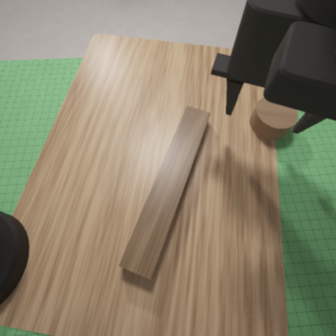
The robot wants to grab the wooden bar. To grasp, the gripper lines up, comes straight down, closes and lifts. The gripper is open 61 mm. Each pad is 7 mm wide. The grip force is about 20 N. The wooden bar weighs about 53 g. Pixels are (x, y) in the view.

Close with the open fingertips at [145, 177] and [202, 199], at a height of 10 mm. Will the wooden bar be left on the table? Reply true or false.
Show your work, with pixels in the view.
Way in: clear.
The fingers overlap it by 7 mm from their tips.
Width at the pads: 29 mm
Once gripped, the pads press on it head-on.
Weight: about 53 g
Center of mass: [171, 180], 8 mm horizontally from the middle of where it's gripped
The pads can hold that.
Answer: false
